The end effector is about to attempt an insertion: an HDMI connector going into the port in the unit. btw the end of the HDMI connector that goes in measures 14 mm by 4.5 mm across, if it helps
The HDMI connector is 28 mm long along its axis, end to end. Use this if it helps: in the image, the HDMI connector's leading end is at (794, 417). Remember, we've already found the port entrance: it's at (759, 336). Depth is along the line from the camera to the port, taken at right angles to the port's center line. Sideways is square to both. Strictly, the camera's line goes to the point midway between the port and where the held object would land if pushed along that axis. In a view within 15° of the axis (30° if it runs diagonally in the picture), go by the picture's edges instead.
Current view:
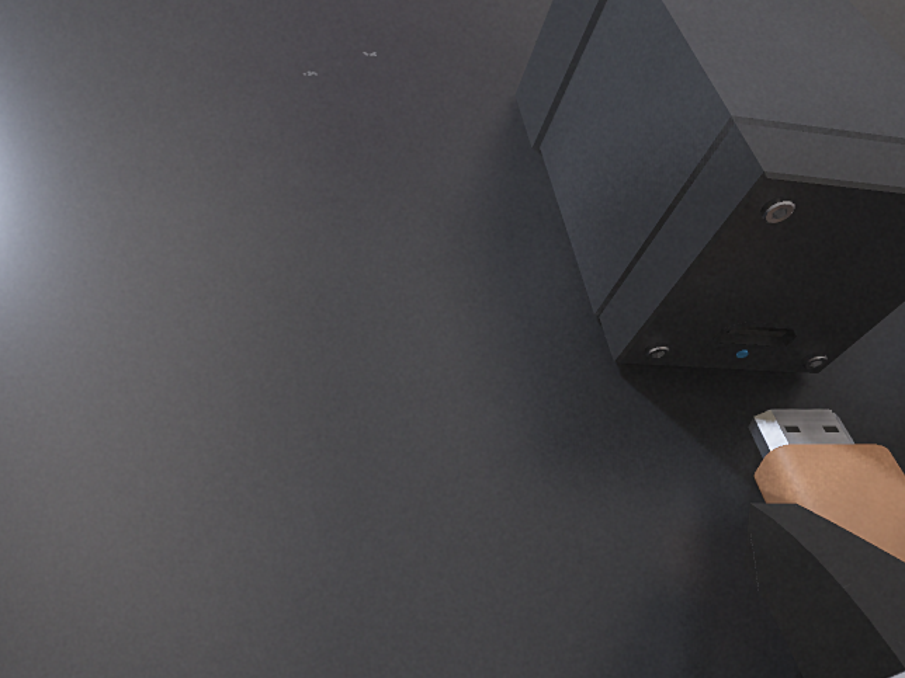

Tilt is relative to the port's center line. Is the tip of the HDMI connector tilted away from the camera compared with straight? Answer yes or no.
yes
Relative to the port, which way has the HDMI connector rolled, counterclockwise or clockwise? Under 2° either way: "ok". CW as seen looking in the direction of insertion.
Counterclockwise
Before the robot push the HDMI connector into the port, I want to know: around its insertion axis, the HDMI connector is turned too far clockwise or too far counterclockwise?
Too far counterclockwise
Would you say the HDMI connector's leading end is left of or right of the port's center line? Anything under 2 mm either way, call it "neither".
neither
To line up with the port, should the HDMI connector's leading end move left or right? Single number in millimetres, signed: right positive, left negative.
+0.6
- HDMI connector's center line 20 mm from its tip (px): (852, 524)
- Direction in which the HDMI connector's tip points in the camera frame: [0.00, -0.69, 0.73]
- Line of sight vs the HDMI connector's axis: 57°
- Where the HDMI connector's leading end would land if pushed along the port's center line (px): (754, 336)
